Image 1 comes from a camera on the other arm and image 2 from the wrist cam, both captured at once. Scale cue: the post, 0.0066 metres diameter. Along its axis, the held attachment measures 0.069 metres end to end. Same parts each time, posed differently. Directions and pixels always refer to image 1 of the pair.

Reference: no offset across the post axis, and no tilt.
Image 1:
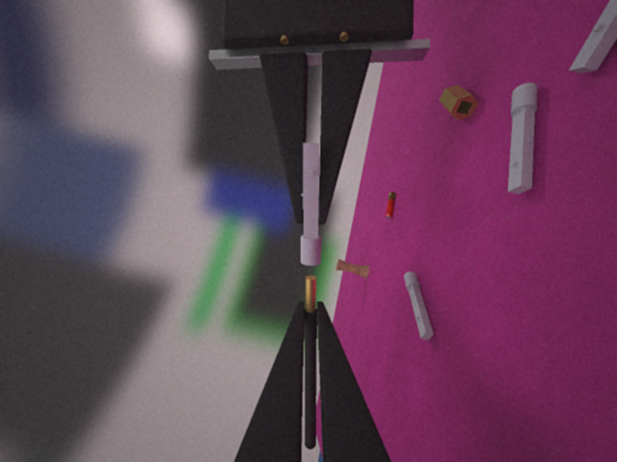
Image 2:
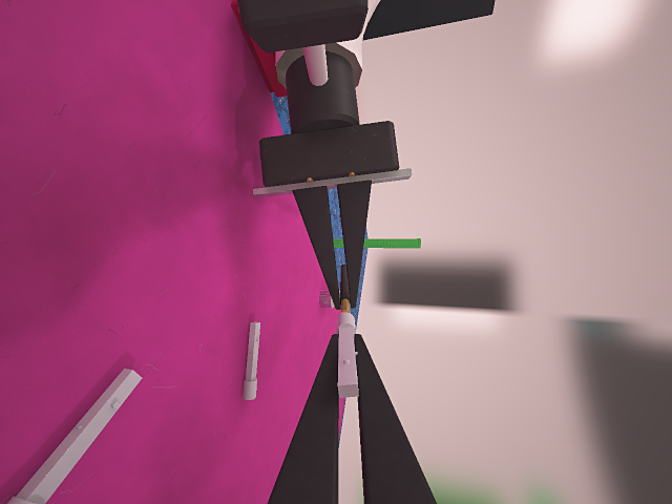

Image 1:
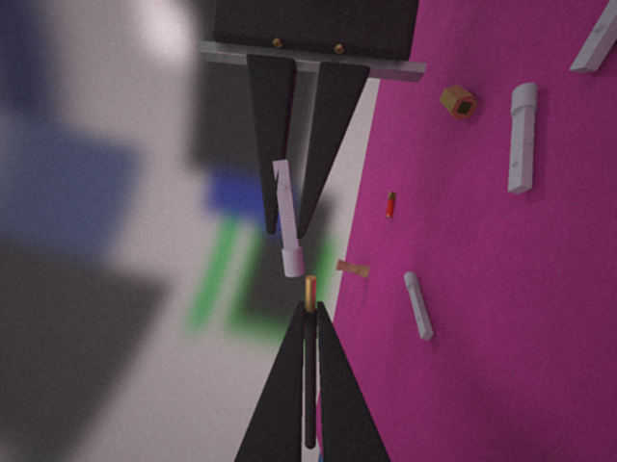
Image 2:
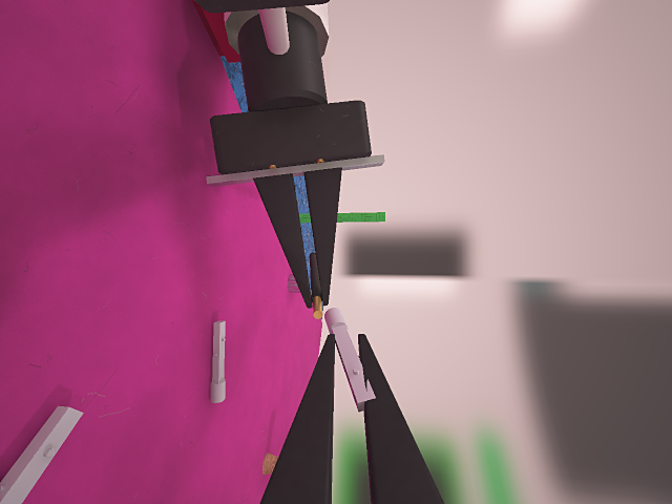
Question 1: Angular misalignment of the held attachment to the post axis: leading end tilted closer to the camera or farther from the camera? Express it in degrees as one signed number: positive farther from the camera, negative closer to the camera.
-7

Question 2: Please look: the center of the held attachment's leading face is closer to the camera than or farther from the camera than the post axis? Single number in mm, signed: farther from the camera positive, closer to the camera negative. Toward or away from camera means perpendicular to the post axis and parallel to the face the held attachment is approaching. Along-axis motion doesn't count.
1

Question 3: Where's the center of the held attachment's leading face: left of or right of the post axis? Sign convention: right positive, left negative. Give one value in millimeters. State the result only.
-10
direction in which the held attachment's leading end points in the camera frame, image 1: [0.12, 0.99, 0.10]

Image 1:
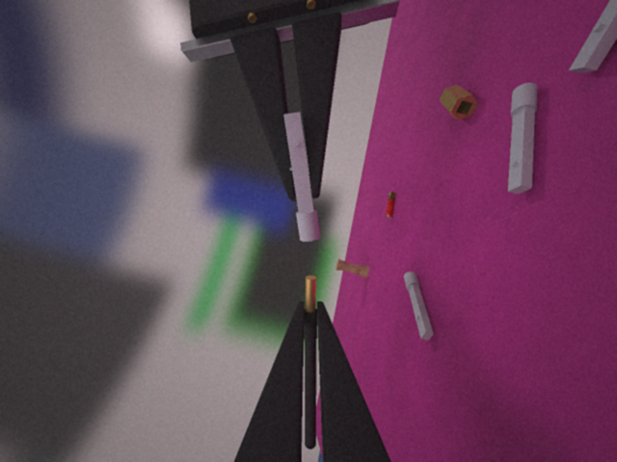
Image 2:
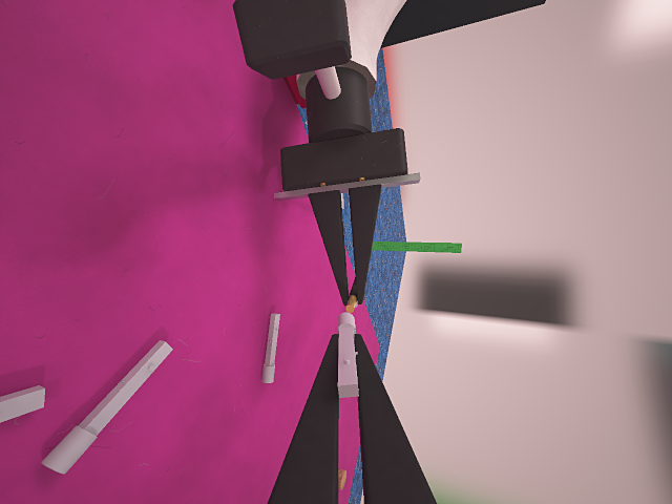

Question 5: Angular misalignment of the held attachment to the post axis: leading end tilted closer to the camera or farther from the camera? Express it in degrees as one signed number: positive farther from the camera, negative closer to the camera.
-1

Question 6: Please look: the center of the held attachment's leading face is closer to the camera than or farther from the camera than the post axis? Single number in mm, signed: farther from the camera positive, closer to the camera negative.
-2

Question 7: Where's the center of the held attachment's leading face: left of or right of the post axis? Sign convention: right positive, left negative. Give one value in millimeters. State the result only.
0
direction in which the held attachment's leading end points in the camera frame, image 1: [0.14, 0.97, 0.19]

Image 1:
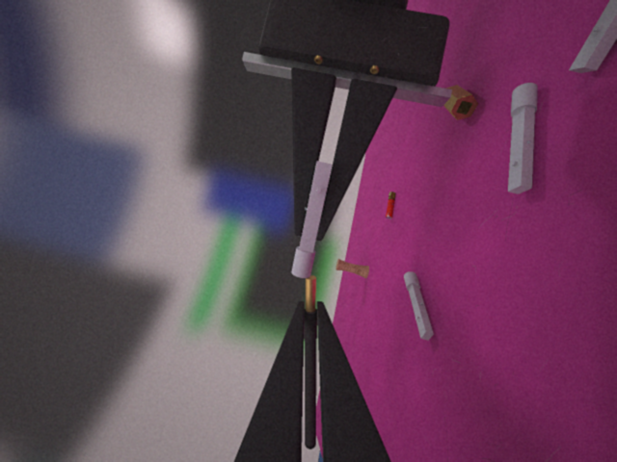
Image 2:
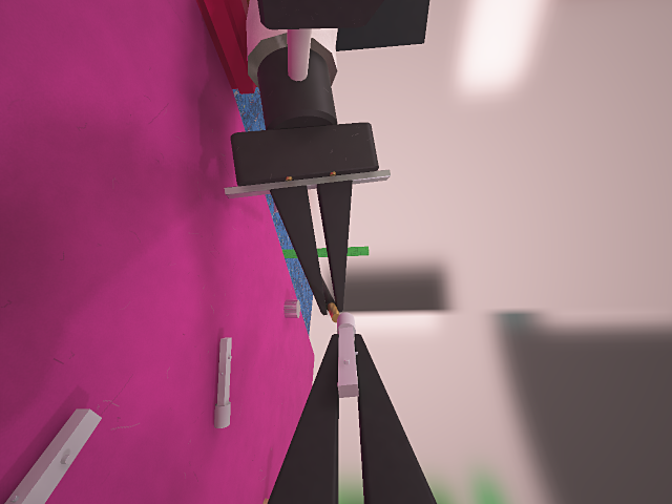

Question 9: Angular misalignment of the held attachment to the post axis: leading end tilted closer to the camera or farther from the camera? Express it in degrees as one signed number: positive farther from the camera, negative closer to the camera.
-1

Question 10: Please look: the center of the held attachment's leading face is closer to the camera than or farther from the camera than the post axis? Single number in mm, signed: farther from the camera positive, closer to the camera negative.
2

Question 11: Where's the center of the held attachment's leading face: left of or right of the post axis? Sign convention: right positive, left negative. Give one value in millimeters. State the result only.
-6
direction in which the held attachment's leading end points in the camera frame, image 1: [-0.20, 0.96, 0.20]

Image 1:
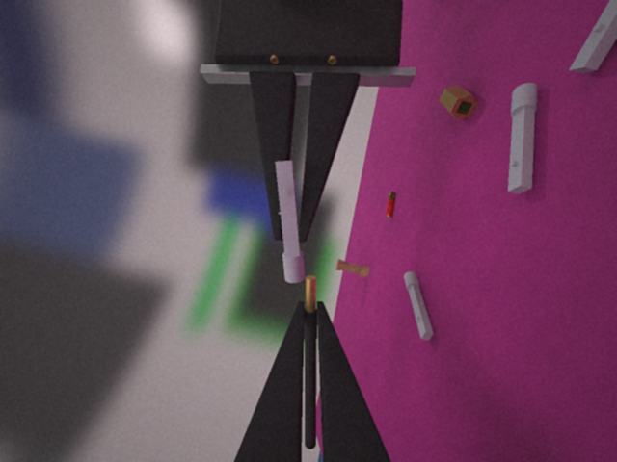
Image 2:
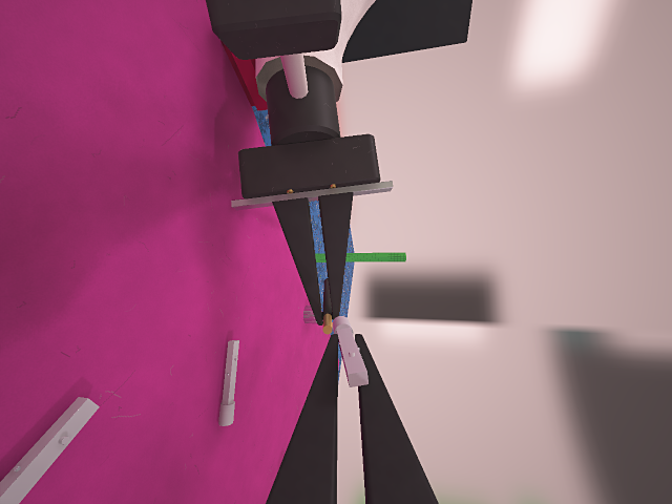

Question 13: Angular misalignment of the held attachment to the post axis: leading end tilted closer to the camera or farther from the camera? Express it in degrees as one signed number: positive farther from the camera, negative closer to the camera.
3

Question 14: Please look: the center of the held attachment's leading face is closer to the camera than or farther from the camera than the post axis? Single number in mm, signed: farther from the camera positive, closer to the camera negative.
-3

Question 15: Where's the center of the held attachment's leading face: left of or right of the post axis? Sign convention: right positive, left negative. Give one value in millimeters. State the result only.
-10
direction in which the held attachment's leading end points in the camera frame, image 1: [0.07, 0.96, 0.27]

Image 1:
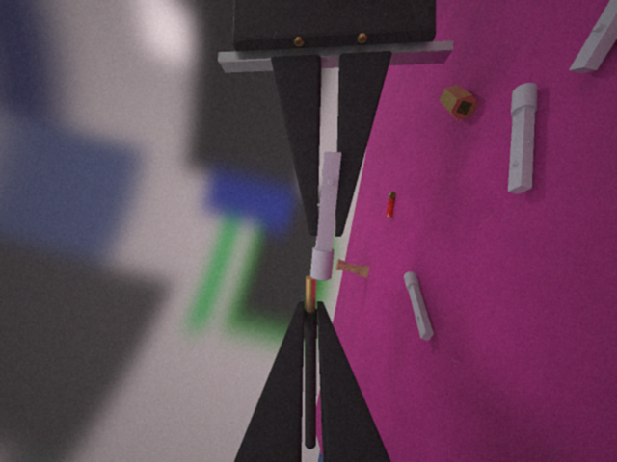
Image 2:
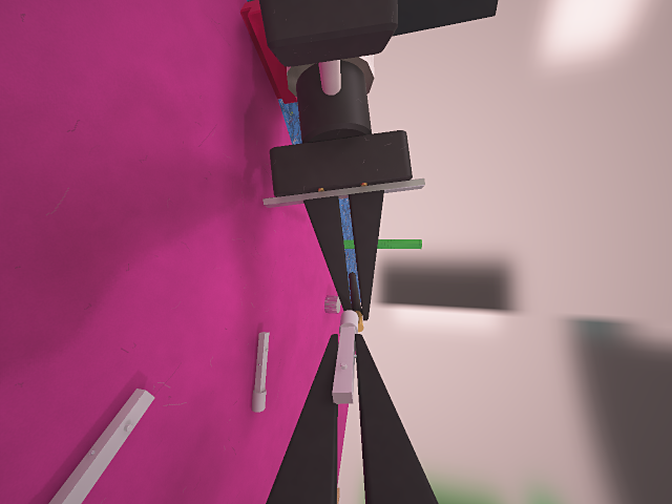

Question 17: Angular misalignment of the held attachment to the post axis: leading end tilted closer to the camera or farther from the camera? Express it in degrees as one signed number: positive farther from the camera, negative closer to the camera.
-5

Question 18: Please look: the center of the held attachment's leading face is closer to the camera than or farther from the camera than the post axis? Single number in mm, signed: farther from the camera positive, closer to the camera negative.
-11

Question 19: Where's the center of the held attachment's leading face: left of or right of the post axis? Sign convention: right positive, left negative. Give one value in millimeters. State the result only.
6
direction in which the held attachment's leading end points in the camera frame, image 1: [-0.08, 0.99, 0.14]
